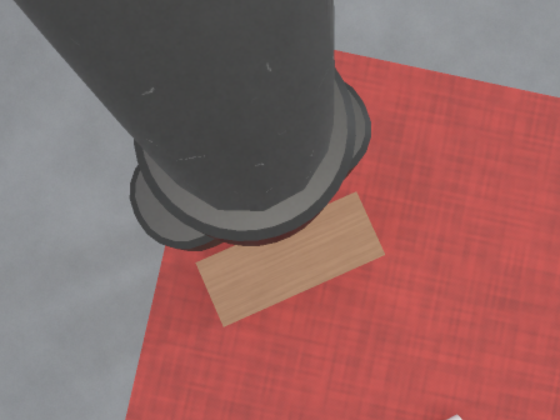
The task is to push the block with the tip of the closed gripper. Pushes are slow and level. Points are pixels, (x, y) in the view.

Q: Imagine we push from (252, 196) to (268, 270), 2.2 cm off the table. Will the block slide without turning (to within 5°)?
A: No.
